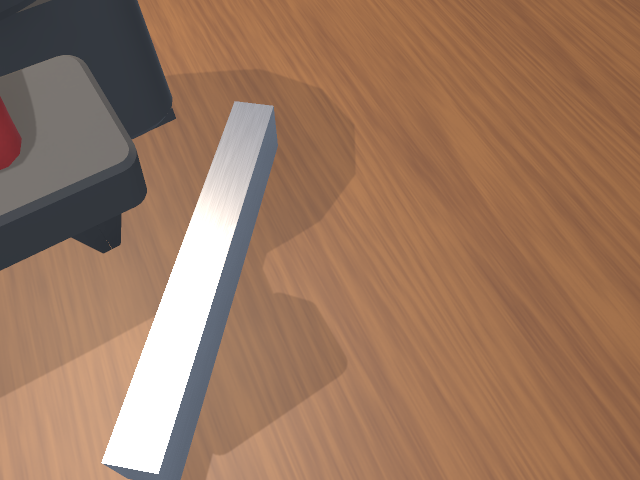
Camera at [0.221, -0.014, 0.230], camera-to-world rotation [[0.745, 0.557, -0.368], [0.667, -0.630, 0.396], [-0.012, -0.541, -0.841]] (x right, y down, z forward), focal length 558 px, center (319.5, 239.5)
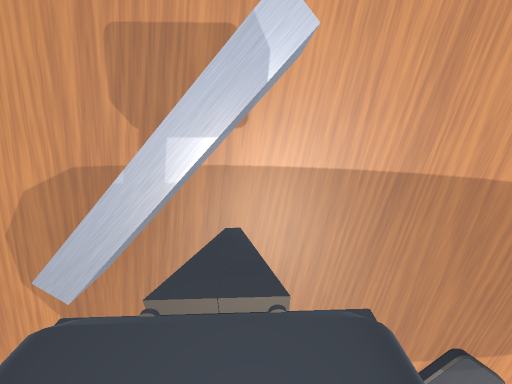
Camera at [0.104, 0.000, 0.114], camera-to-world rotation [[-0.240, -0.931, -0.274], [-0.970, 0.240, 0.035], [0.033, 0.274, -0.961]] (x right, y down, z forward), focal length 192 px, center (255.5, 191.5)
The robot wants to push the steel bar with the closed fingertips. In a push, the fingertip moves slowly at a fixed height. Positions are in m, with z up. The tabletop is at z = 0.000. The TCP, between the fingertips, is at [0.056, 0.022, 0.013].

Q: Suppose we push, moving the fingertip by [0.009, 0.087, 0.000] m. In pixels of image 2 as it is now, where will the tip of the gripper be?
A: [85, 251]

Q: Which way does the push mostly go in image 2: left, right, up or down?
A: left

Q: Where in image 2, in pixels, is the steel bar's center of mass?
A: [167, 168]

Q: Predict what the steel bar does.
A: It slides, and turns clockwise by about 10° (seen from above).

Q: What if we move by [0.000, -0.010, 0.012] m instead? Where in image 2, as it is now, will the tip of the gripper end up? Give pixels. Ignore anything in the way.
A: [250, 236]
